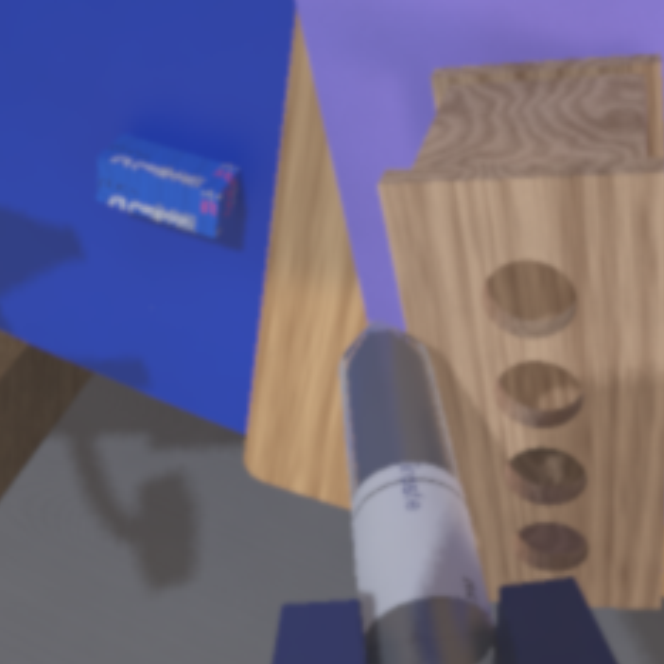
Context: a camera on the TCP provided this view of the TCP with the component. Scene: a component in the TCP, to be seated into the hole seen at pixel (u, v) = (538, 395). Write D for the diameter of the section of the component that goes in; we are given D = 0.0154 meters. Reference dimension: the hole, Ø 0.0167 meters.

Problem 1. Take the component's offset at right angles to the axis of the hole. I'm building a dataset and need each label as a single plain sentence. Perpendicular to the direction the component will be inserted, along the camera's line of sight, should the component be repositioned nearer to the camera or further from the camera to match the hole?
It should be repositioned further from the camera.
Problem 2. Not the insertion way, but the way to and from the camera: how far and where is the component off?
6.7 mm too close to the camera
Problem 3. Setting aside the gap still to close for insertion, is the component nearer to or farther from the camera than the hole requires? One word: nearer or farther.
nearer
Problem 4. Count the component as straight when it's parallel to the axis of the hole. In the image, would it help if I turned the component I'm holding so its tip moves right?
Yes
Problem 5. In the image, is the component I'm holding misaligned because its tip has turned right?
No
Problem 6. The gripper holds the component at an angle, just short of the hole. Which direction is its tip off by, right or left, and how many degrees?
Left, 17 degrees
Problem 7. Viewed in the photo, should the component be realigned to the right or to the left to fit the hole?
Right
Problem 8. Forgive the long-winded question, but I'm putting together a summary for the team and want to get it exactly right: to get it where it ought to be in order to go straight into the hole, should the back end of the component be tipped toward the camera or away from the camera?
Away
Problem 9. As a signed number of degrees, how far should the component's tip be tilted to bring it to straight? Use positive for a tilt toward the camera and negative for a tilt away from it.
+12°
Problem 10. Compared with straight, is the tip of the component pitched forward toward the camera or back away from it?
The tip is pitched back away from the camera.
